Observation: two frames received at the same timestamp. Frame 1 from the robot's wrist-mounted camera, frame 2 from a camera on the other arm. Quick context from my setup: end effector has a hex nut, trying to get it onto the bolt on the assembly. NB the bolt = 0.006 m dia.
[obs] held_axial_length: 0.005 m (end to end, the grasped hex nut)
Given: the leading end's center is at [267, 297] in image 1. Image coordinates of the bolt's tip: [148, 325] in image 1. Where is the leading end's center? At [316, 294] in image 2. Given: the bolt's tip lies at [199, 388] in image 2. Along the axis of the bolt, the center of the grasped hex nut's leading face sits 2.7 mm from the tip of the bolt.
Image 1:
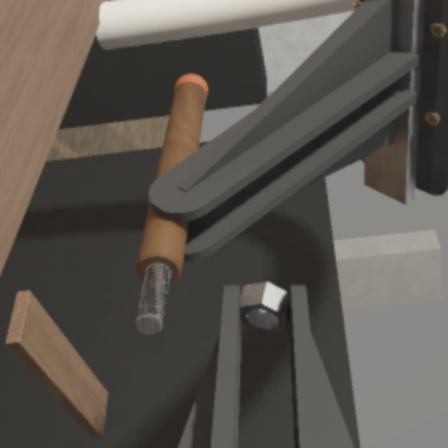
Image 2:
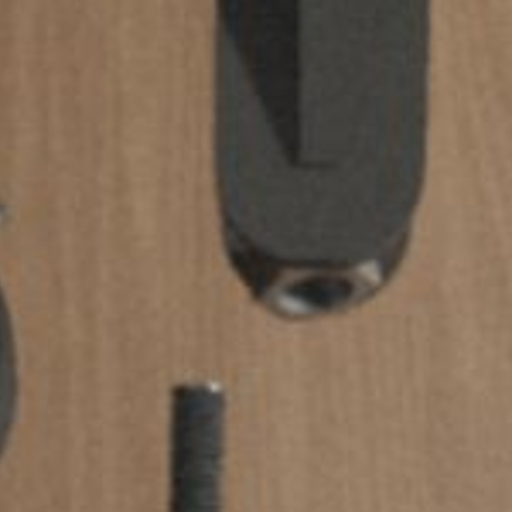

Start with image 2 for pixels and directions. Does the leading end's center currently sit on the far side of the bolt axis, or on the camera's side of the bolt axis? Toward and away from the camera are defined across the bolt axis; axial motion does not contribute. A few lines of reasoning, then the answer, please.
Image 2: leading end at [316, 294], bolt at [199, 388]
Image 1: leading end at [267, 297], bolt at [148, 325]
Let g be the gap along the axis, d the offset away from image 2's camera, and s the offset to the right in image 2
s ≈ 10.6 mm
In image 2 it looks 8.3 mm out along the axis: 0.98 g - 0.22 d + 0.01 s = 8.3
In image 1 it looks 22.6 mm across the axis (right is positive): -0.97 d - 0.23 s = 22.6
Solving: g = 2.6 mm, d = -25.8 mm
=> Camera's side
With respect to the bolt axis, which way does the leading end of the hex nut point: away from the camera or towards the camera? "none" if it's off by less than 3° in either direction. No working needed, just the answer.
Towards
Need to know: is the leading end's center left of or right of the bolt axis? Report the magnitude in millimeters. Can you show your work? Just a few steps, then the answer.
Leading end at [316, 294], bolt at [199, 388]
Gap along the axis ≈ 2.7 mm
Pushed straight on, it lands at [316, 325]
Its miss has a component of 114.5 px right
Scale that way ≈ 10.84 px/mm
Offset = 114.5 / 10.84 = 10.6 mm
=> Right, 10.6 mm
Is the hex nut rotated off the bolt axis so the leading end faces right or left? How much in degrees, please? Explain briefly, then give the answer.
Leading end at [316, 294]
10 mm back along its center line: [296, 195]
If it were straight, that would be at [317, 183]
The difference has a component of 20.4 px left
At about 11.46 px/mm, that's 20.4 / 11.46 = 1.8 mm
Its back end leans asin(1.8 / 10) = 10° that way, so its leading end points right
=> Right, 10°
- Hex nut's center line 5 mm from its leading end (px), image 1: [262, 319]
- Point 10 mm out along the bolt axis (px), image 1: [141, 365]
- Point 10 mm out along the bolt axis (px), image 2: [202, 293]
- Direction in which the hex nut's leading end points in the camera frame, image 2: [0.13, 0.84, -0.53]
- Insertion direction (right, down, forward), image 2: [-0.04, 0.94, -0.33]
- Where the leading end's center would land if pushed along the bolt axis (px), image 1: [267, 286]
